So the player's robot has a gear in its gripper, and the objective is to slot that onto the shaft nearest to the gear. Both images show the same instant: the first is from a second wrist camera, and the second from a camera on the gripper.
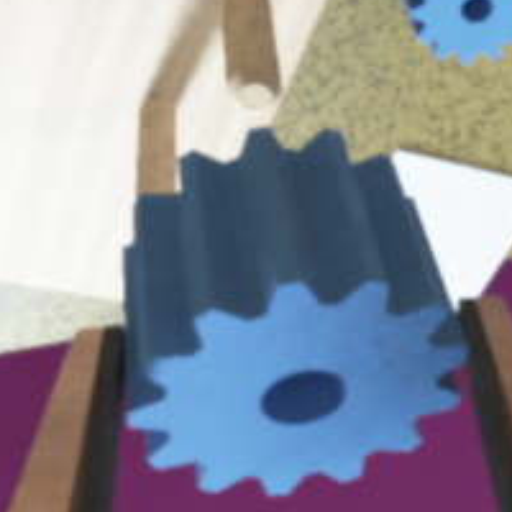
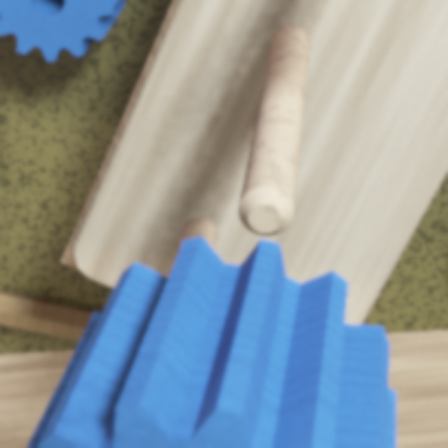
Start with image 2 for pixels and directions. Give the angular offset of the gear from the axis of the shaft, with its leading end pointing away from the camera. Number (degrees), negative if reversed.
1
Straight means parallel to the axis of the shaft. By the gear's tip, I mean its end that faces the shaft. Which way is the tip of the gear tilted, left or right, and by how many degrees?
Right, 4 degrees
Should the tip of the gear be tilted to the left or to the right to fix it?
The tip should be tilted to the left.
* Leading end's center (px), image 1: x=272, y=239
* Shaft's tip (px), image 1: x=255, y=98
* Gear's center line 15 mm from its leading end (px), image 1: x=291, y=332
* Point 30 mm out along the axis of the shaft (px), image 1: x=269, y=239
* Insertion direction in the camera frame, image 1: [-0.14, -0.62, 0.78]
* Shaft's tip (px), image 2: x=265, y=218
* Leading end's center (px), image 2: x=238, y=374
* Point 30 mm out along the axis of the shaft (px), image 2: x=242, y=373
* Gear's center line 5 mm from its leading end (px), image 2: x=230, y=408
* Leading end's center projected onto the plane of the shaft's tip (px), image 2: x=262, y=219
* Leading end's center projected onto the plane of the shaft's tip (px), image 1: x=257, y=97
